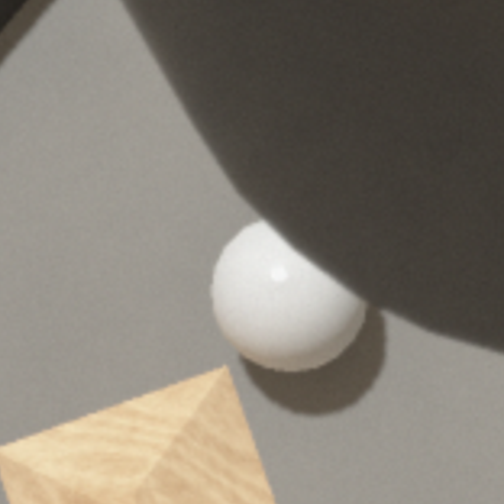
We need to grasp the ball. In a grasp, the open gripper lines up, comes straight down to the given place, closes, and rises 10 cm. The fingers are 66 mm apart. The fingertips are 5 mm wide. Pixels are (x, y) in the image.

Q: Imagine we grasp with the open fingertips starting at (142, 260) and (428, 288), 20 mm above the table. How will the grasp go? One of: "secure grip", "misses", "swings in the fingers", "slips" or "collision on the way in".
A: secure grip
